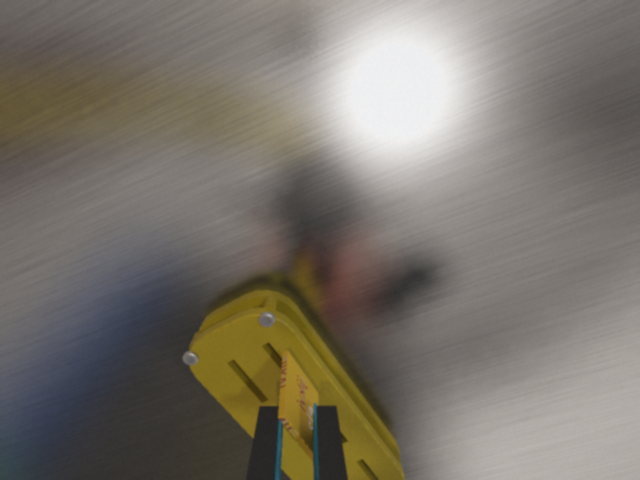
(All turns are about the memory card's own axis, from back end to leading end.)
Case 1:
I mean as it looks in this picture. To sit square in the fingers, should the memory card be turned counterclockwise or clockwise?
Clockwise
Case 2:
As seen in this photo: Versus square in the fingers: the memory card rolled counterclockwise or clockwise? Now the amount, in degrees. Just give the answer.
30° counterclockwise
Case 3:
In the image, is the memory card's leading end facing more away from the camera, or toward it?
Away
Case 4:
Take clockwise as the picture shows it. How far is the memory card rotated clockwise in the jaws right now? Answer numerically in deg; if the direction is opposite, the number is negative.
-30
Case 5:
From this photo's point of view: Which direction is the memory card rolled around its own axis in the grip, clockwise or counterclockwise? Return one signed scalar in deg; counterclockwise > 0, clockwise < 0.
30
